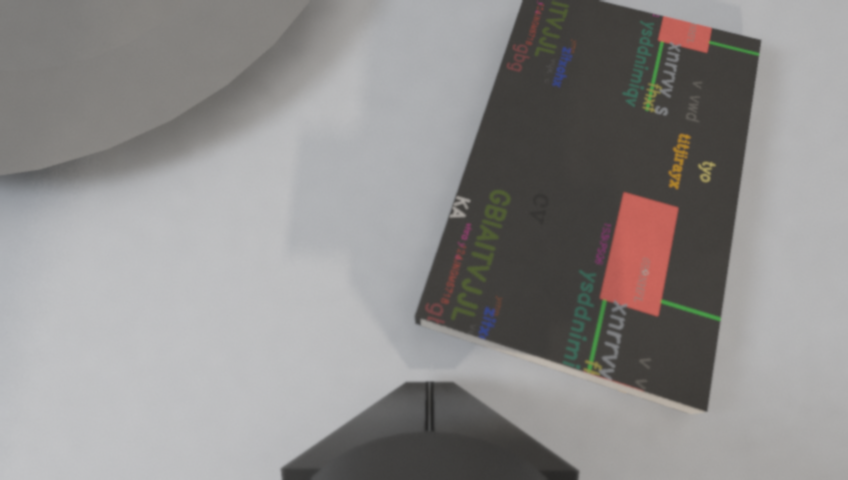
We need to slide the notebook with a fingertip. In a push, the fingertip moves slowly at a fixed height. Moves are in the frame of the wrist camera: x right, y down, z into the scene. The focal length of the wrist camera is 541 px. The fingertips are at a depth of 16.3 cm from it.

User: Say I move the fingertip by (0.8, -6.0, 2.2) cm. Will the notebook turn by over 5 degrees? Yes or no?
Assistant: Yes
